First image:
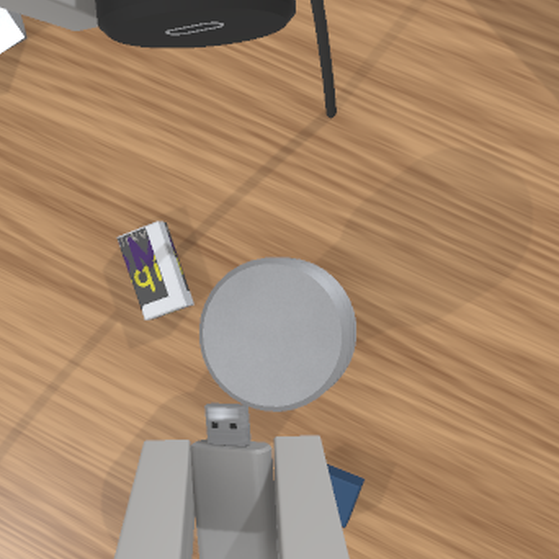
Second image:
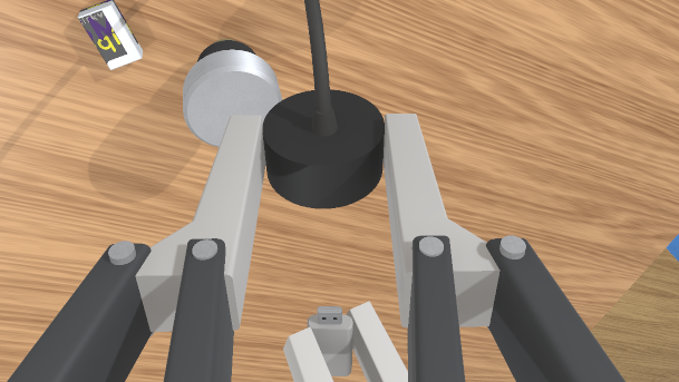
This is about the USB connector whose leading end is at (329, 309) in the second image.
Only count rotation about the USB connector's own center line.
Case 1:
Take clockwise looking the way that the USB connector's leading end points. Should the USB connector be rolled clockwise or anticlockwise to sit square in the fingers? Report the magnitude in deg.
29 degrees clockwise
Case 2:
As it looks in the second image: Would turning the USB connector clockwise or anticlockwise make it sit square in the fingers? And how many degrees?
29 degrees anticlockwise
